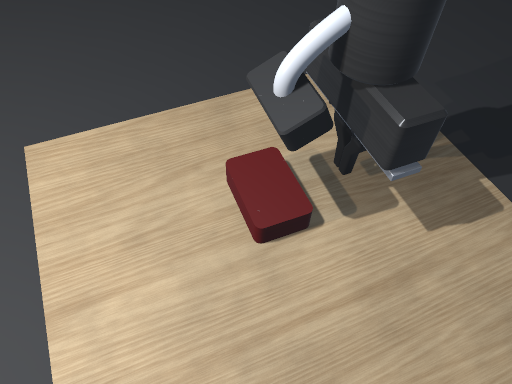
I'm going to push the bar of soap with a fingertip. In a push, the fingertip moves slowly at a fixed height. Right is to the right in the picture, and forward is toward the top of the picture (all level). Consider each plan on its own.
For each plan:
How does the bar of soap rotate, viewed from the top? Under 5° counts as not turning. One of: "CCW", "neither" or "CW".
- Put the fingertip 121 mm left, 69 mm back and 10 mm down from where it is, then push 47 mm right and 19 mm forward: CCW
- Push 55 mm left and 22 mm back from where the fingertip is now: neither
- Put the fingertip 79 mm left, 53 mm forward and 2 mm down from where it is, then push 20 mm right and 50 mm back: CW
